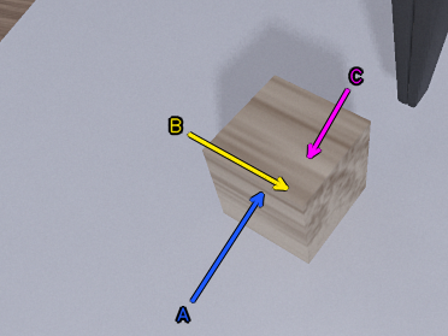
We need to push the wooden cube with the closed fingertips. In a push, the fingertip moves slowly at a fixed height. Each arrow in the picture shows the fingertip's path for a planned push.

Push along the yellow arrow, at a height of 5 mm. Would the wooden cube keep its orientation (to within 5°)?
Yes.
